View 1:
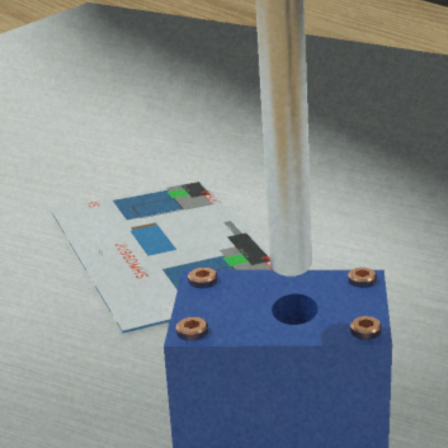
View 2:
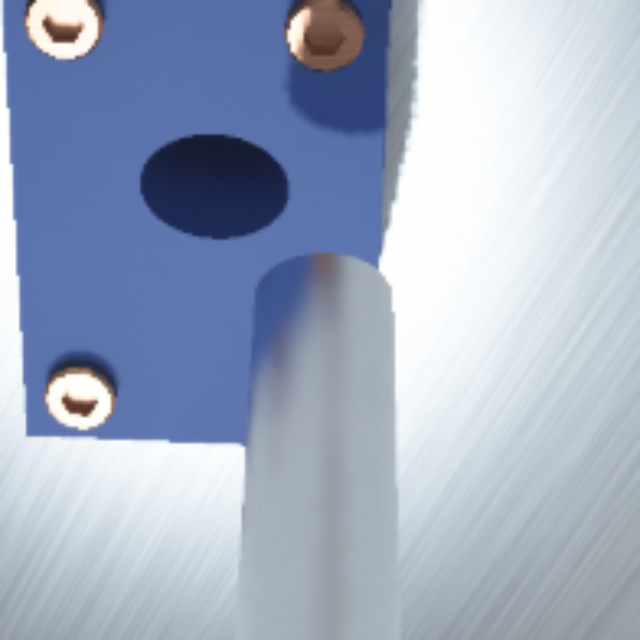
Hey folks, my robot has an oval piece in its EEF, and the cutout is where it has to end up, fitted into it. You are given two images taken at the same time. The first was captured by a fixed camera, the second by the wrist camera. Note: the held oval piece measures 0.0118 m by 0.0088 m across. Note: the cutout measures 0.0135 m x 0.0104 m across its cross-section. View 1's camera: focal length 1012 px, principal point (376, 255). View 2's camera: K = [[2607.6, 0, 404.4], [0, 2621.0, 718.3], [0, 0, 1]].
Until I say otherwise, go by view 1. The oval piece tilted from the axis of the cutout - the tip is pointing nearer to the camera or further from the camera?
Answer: further
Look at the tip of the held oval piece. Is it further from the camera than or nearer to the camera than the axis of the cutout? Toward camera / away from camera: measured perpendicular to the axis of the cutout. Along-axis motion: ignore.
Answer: nearer
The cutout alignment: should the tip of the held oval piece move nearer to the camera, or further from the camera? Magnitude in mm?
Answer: further, 11 mm
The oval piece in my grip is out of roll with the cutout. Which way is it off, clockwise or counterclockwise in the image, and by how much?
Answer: Counterclockwise, by 2°.
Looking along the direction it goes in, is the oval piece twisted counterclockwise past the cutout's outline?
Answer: Yes.
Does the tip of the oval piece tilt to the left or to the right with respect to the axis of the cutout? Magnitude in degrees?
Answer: right, 1 degree
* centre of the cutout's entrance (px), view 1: (294, 309)
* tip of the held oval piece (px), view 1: (291, 261)
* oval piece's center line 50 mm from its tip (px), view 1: (281, 26)
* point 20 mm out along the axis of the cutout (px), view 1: (293, 230)
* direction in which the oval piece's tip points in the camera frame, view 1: [-0.01, 0.86, 0.50]
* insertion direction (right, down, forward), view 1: [-0.02, 0.88, 0.47]
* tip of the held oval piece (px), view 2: (324, 298)
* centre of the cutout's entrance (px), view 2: (214, 187)
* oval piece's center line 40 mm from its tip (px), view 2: (318, 591)
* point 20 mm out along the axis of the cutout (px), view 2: (197, 302)
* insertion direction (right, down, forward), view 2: [0.02, -0.63, 0.77]
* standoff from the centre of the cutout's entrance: 18 mm
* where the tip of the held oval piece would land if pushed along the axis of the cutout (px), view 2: (332, 195)
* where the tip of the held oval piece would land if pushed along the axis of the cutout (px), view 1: (292, 334)
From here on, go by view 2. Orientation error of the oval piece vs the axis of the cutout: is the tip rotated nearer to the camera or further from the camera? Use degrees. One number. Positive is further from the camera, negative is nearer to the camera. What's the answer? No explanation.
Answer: -1
